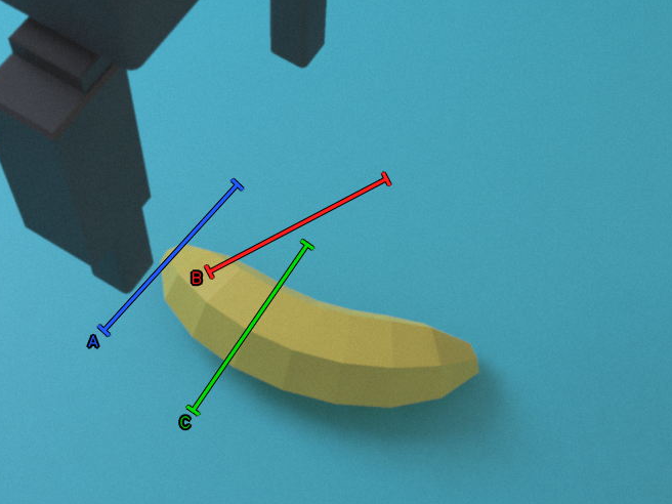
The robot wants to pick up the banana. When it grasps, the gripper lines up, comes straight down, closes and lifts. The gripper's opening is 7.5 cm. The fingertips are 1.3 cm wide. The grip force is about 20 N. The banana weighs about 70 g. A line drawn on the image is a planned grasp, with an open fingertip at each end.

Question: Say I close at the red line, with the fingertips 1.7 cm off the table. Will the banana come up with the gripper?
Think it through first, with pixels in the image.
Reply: Open fingertips: (209, 271) and (386, 178)
Way in: a finger hits the banana at (209, 272).
Answer: No
